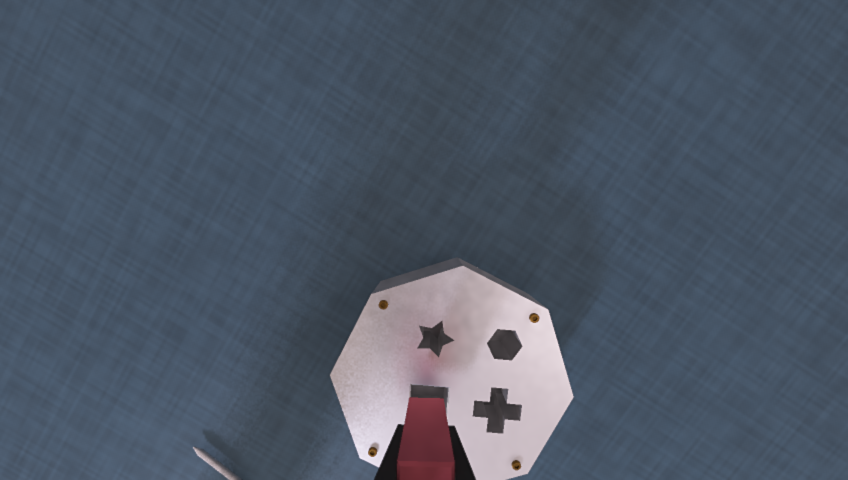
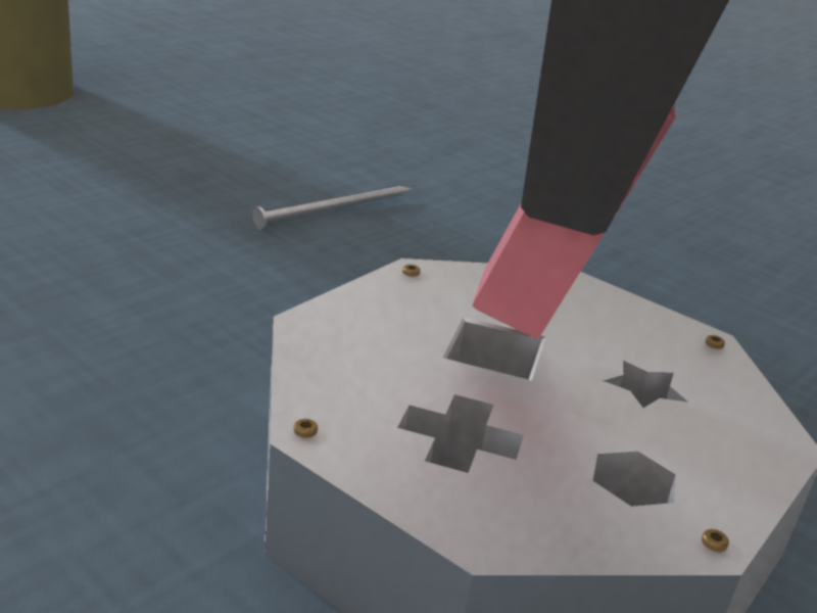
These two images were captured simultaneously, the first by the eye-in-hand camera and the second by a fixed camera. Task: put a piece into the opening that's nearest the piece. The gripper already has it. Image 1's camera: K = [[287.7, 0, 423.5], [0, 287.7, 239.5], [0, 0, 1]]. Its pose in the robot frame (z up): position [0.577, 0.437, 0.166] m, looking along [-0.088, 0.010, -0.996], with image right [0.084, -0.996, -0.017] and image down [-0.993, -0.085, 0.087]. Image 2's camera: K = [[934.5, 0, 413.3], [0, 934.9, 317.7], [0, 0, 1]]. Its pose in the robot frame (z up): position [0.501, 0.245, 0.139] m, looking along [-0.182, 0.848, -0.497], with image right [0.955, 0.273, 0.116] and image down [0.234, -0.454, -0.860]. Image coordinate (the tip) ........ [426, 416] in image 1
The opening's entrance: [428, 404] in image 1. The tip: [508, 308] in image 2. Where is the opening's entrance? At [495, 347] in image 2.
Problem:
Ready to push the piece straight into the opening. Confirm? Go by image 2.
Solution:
No. Tilt the piece's back end 17° left, pivoting on its tip. Turn it 4° clockwise, as seen from its back end. Move the piece 1.1 mm left and 1.0 mm toward the camera. Then guide it straight in.
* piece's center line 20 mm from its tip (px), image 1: [425, 435]
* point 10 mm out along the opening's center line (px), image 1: [428, 418]
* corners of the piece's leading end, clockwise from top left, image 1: [411, 399], [441, 399], [441, 433], [410, 433]
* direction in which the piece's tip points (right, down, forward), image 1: [0.01, 0.21, 0.98]
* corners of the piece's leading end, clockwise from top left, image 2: [483, 279], [539, 307], [533, 338], [474, 308]
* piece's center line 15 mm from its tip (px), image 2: [538, 255]
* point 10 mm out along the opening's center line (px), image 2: [502, 309]
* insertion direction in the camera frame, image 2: [-0.12, 0.86, 0.50]
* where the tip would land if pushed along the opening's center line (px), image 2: [500, 345]
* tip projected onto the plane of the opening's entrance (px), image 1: [426, 402]
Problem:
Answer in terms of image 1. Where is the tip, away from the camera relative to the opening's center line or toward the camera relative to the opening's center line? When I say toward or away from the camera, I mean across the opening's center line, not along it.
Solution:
toward
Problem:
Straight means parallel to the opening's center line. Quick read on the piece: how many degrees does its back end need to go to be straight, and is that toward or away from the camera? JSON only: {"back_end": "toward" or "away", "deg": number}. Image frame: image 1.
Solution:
{"back_end": "away", "deg": 17}
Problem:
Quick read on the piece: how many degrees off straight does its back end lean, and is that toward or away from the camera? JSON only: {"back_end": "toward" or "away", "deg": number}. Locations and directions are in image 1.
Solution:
{"back_end": "toward", "deg": 17}
